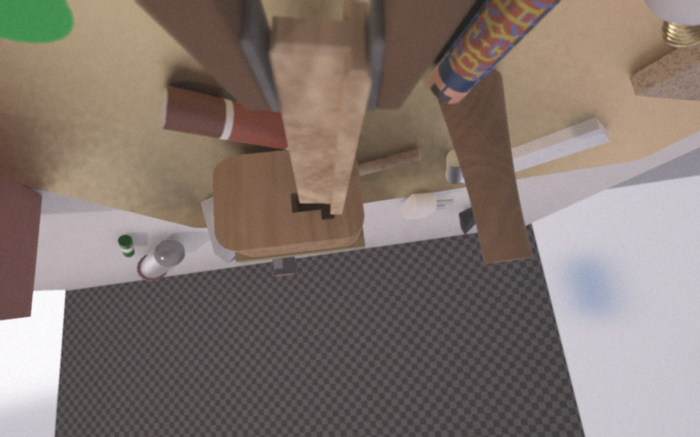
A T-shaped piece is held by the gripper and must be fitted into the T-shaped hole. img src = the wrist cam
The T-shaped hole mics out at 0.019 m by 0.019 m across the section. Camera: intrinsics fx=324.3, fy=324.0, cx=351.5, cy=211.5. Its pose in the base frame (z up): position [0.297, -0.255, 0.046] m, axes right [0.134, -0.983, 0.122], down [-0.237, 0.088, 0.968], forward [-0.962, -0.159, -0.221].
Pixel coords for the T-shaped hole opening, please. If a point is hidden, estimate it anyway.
[311, 200]
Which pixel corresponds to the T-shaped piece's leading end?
[321, 195]
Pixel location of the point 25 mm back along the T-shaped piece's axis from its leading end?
[321, 172]
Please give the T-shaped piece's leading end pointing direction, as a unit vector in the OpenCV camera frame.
[-0.09, 0.28, 0.96]
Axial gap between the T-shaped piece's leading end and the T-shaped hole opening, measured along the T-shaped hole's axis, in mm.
8 mm
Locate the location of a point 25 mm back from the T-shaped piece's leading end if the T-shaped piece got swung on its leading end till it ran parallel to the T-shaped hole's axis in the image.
[316, 175]
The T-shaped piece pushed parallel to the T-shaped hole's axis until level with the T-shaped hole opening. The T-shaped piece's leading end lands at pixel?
[322, 200]
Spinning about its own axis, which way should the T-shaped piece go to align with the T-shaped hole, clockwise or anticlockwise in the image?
It should go anticlockwise.
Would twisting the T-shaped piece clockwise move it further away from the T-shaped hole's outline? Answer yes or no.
Yes
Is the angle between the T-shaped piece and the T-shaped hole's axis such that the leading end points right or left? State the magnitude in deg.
5° left
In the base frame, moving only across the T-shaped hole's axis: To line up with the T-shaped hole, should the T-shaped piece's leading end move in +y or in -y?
+y
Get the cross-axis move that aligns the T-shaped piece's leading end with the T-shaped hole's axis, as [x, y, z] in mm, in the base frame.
[-0.5, 4.7, -0.2]
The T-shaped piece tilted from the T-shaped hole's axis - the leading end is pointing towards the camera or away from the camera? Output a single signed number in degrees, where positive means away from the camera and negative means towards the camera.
-2
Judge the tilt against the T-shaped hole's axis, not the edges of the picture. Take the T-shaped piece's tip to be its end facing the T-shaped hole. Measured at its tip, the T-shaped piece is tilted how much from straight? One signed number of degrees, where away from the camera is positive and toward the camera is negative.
-2°
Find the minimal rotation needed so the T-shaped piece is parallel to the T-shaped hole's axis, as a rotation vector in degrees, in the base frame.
[0, -3, 4]
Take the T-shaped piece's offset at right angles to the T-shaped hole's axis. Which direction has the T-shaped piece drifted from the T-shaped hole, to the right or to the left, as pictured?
It has drifted to the right.
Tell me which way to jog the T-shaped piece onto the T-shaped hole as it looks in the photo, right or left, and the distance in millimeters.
Left, 5 millimeters
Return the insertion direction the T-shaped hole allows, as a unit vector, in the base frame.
[-0.99, -0.11, 0.00]
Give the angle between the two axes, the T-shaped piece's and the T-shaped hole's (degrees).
5
